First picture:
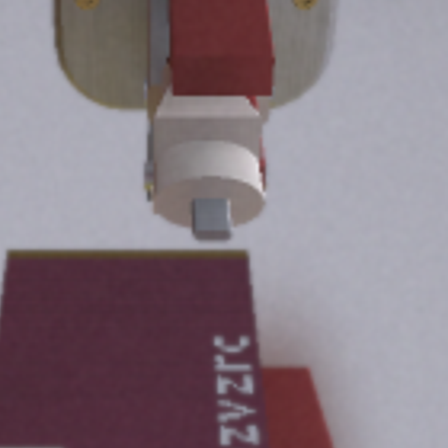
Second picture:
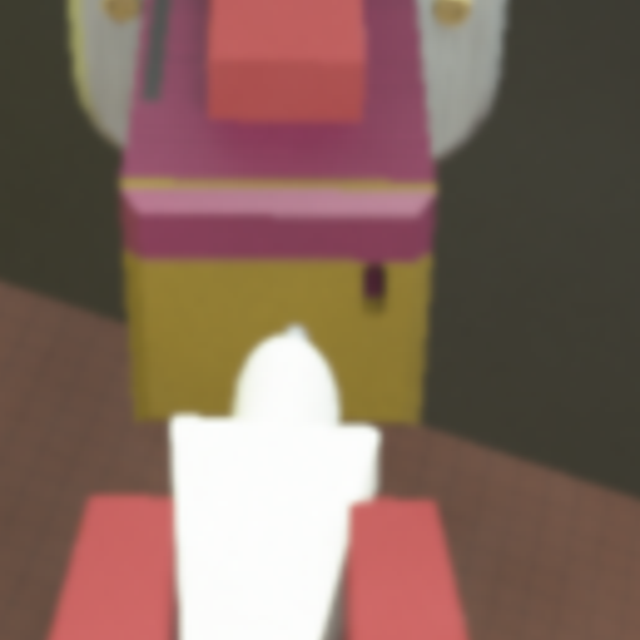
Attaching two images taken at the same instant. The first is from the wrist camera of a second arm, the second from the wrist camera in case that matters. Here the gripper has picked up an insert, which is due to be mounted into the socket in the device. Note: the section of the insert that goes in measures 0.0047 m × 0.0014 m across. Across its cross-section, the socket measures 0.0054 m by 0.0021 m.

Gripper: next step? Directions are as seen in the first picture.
Tilt the insert's tail end 4° toward the camera, pivoting on its tip. Shift the insert 5.9 mm left and 7.1 mm toward the camera. Then slide it straight in.
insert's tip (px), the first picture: (212, 235)
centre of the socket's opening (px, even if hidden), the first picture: (160, 280)
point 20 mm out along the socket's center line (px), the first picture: (158, 176)
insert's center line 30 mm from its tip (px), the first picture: (202, 125)
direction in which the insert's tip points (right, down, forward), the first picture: [0.00, 0.63, -0.78]
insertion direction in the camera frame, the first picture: [0.00, 0.69, -0.73]
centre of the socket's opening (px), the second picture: (373, 289)
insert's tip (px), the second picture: (294, 352)
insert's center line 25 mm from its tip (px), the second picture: (265, 574)
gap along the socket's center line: 18.1 mm
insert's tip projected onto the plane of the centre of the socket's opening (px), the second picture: (295, 222)
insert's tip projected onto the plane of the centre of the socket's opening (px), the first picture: (220, 331)
